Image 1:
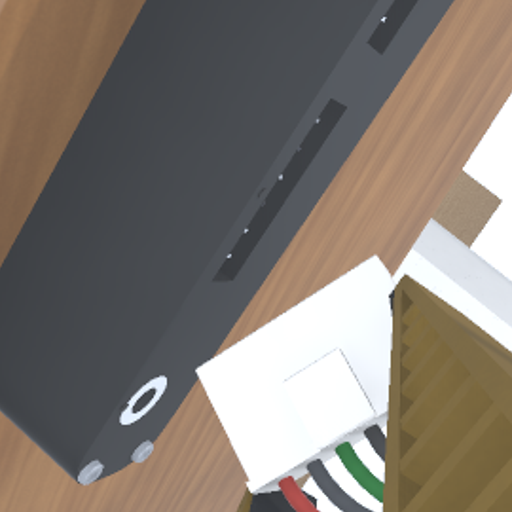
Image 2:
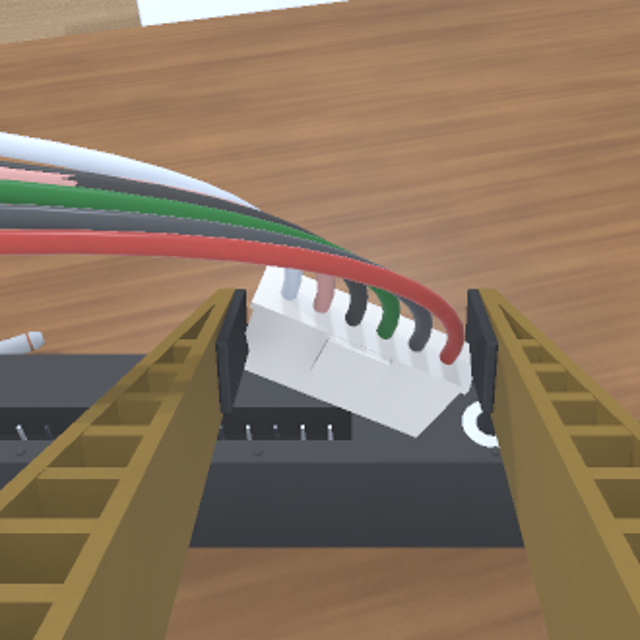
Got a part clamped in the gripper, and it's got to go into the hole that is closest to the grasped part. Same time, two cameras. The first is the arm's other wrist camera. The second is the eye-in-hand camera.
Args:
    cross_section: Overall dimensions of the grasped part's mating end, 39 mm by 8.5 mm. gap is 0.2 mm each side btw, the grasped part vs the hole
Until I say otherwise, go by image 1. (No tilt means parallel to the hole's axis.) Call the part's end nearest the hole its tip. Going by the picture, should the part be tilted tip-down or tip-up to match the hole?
tip-down

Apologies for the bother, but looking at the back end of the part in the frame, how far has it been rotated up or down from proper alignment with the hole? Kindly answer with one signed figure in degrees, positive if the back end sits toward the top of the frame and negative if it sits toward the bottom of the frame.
-19°

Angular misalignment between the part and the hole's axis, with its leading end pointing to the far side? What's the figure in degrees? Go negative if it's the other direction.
+11

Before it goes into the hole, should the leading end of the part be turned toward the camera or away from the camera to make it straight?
toward

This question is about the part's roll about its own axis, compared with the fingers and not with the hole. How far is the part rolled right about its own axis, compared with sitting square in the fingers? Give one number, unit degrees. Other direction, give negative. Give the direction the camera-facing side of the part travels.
+16

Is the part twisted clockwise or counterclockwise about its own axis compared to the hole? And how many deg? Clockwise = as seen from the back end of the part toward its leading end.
Clockwise, 14 deg

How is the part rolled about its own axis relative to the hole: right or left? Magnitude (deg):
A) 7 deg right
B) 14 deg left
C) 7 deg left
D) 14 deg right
D

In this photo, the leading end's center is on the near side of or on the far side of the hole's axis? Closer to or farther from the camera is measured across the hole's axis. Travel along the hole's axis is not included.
Far side

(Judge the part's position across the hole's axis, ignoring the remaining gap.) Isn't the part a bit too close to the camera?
No

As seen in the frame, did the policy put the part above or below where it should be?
Below

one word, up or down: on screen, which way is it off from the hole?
down
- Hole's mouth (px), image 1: [278, 195]
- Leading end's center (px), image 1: [291, 318]
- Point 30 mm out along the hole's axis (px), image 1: [403, 296]
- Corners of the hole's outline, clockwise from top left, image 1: [330, 97], [347, 107], [232, 280], [211, 281]
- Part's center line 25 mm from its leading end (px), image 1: [354, 434]
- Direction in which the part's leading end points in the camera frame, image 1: [-0.46, -0.84, 0.29]
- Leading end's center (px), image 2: [331, 384]
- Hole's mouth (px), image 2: [260, 423]
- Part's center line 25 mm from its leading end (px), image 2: [367, 327]
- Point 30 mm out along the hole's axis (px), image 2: [247, 328]
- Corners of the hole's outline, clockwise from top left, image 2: [173, 406], [351, 406], [351, 440], [166, 440]
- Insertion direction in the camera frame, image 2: [0.00, 0.70, 0.71]
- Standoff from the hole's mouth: 16.1 mm
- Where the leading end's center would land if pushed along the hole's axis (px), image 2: [333, 432]
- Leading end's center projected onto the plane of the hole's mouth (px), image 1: [227, 264]

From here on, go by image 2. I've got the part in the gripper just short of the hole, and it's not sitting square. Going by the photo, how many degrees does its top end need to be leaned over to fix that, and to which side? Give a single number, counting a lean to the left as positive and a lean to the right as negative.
14°

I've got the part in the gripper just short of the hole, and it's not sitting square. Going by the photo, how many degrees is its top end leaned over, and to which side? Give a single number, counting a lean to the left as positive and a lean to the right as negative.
-14°
